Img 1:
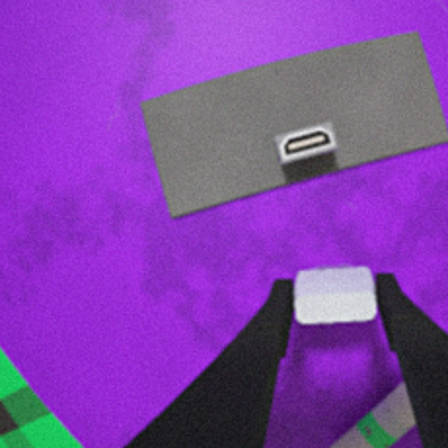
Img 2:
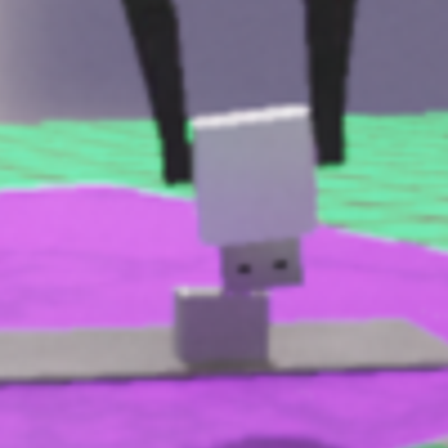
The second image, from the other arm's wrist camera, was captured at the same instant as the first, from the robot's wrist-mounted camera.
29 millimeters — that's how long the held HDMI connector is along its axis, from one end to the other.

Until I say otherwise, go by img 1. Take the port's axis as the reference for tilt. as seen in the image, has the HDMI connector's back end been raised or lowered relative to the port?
it's been lowered.
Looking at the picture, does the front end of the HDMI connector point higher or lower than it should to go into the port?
higher
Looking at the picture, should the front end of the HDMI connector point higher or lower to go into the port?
lower
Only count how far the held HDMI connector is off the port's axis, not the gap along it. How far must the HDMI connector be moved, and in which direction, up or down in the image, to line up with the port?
38.5 mm up
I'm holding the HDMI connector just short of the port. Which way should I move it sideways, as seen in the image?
Left.
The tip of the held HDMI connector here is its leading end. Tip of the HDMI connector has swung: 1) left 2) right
2
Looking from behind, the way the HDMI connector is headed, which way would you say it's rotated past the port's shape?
Clockwise.
